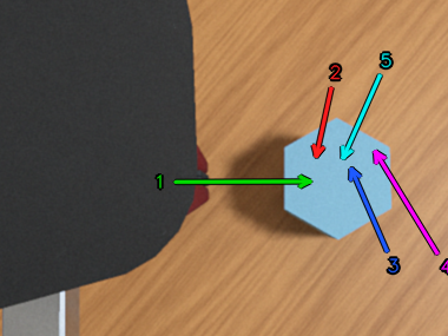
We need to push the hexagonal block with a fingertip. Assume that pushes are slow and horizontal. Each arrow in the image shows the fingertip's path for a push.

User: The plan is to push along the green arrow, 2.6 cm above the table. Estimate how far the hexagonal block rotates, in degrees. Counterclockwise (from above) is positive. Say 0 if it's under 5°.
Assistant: 0
